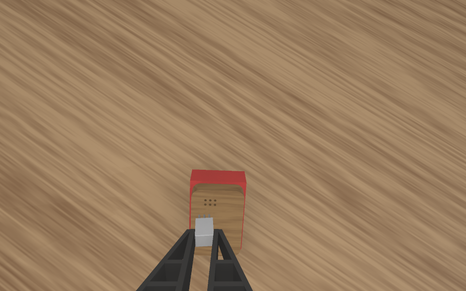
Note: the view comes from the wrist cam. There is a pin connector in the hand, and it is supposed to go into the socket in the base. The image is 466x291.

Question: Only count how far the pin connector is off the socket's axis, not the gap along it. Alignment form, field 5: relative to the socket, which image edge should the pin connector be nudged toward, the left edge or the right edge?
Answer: Right edge
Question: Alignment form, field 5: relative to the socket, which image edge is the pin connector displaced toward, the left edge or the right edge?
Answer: Left edge
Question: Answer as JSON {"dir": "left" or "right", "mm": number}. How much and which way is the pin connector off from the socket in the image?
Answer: {"dir": "left", "mm": 2.6}
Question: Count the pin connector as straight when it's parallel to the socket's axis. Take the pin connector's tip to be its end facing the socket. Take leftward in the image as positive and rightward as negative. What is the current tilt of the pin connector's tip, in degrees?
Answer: 2°
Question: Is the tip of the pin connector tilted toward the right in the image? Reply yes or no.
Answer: no
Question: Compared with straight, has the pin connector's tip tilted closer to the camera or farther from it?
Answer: Farther from the camera.
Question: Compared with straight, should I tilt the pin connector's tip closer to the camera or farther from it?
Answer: Closer to the camera.
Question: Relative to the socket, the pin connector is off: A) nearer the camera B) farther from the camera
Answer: B
